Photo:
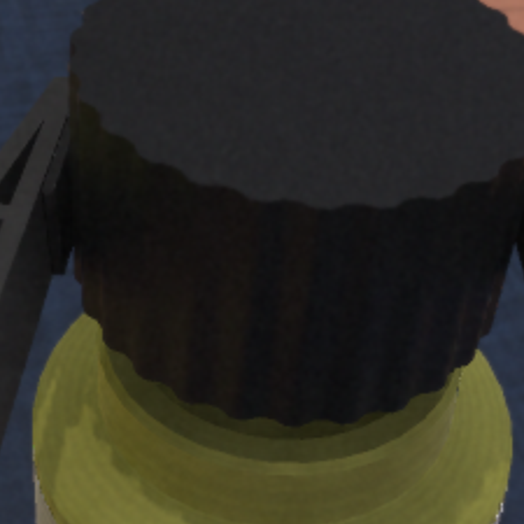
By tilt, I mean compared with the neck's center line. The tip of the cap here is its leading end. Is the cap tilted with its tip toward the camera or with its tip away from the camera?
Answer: It's tilted 4.6° with its tip away from the camera.
